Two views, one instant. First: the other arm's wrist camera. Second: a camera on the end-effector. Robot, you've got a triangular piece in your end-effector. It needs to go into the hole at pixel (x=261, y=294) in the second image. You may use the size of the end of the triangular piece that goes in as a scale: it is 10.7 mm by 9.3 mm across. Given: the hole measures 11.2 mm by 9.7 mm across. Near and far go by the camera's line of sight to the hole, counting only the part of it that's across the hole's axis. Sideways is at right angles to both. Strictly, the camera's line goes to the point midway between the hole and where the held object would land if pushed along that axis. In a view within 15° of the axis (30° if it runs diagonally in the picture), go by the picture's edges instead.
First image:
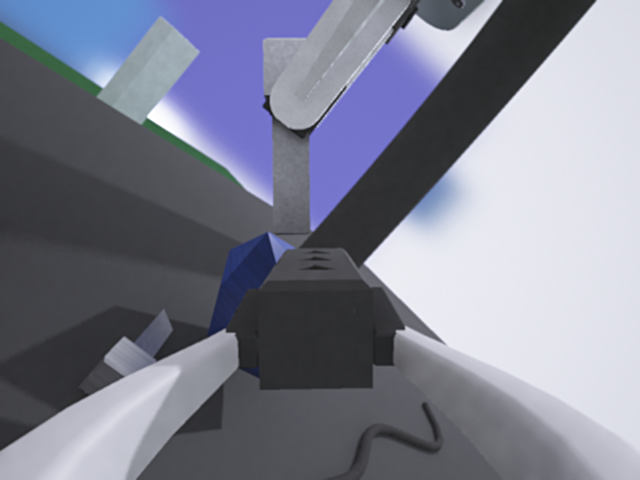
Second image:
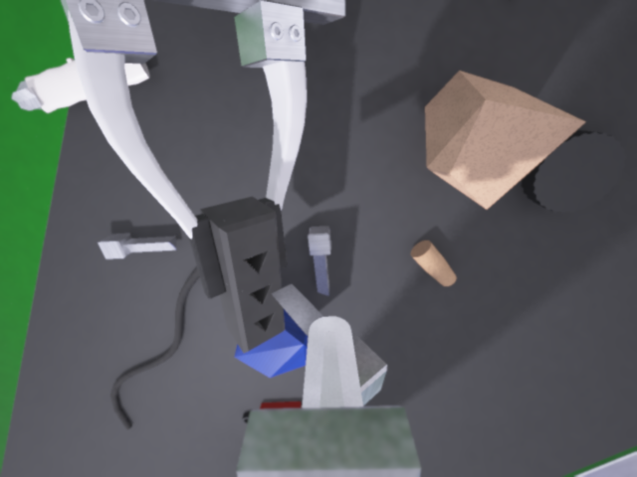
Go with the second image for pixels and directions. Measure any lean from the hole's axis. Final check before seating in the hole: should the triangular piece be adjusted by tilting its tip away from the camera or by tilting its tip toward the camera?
It should be adjusted by tilting its tip 4° away from the camera.

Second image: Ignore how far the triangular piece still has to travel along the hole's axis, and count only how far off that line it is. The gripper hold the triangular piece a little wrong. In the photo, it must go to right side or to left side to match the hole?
Left side

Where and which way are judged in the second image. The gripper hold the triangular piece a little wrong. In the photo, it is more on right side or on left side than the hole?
Right side

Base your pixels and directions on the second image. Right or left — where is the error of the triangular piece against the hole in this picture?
Right
